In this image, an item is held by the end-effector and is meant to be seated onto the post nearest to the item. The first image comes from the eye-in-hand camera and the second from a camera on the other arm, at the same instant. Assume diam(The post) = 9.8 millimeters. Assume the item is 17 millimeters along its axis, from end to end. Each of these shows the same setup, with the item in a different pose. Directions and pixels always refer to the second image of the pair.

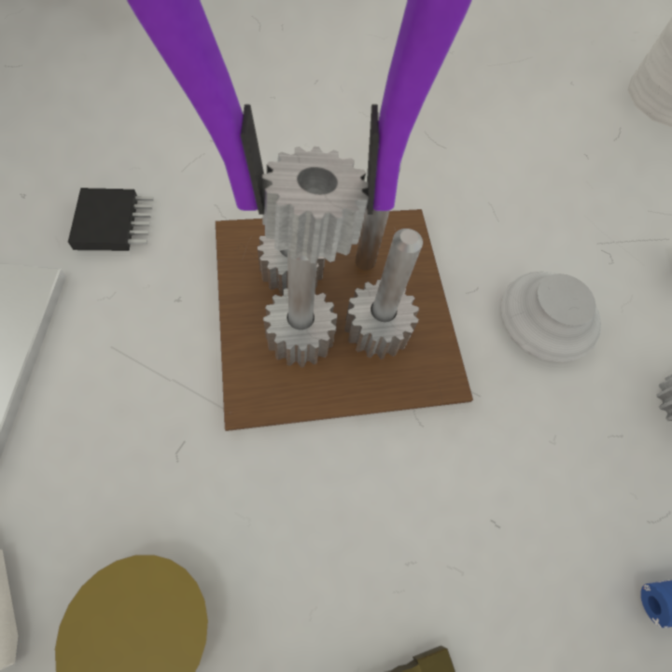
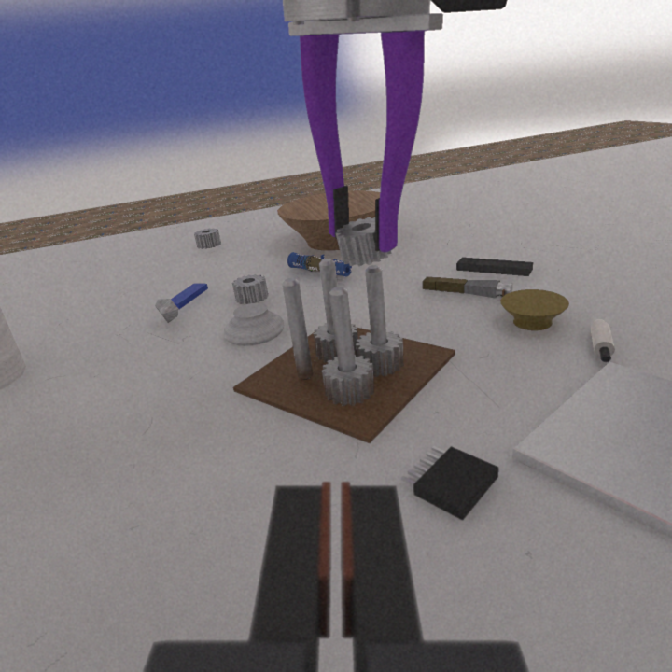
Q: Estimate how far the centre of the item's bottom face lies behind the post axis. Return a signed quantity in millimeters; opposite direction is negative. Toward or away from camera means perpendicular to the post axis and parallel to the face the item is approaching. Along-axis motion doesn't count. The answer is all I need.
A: 0.7
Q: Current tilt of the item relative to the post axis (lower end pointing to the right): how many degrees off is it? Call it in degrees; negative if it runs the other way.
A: 7
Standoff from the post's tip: 7.3 mm

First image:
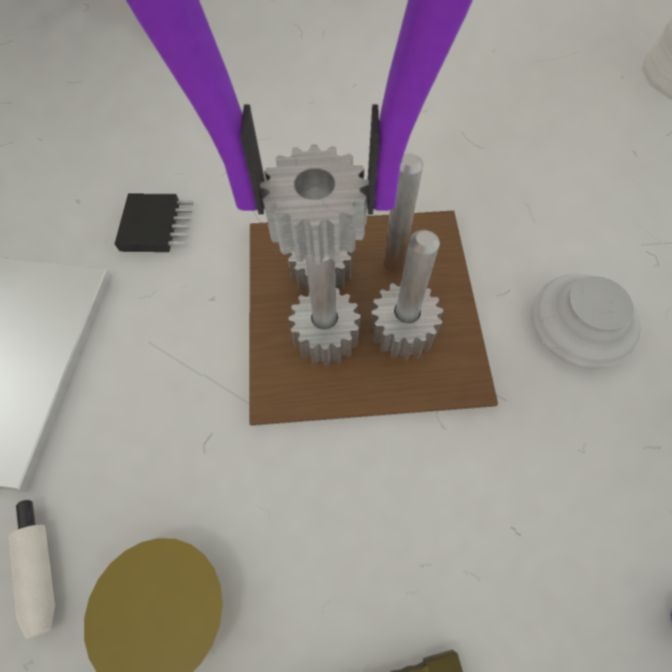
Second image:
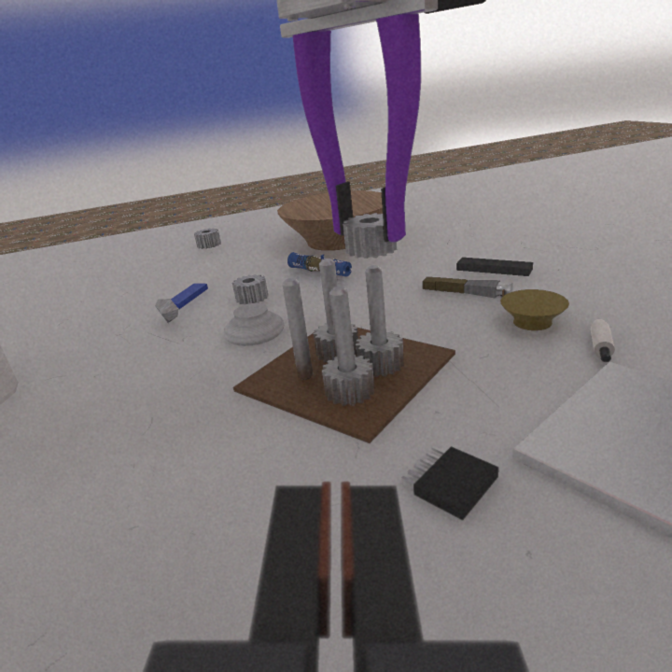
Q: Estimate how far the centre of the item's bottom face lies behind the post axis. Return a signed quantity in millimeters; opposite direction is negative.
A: -0.3
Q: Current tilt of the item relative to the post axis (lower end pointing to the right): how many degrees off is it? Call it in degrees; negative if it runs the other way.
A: 0
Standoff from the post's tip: 10.4 mm
